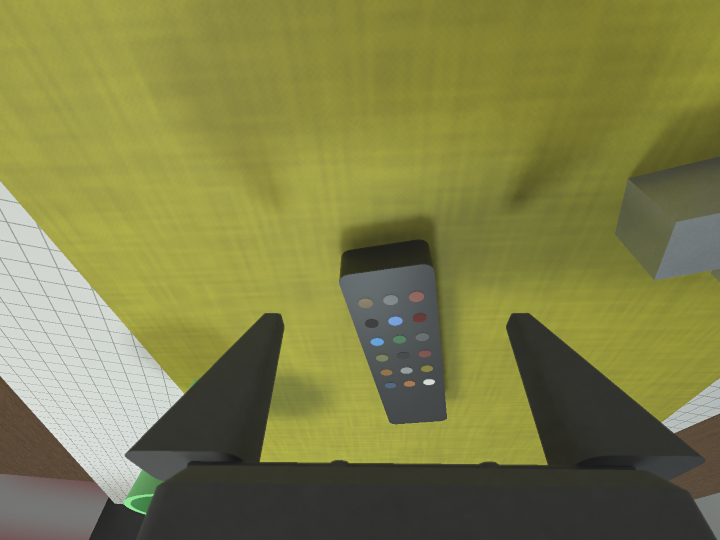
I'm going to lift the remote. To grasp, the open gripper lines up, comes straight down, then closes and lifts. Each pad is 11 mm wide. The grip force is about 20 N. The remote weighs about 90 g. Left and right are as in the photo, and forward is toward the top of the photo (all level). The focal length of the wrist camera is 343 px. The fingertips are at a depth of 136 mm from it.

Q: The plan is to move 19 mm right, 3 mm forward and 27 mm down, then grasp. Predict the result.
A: It's held firmly, and lifts cleanly.

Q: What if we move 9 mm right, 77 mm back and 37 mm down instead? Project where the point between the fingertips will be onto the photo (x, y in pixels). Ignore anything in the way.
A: (396, 350)

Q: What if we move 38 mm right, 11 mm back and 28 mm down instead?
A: (470, 288)
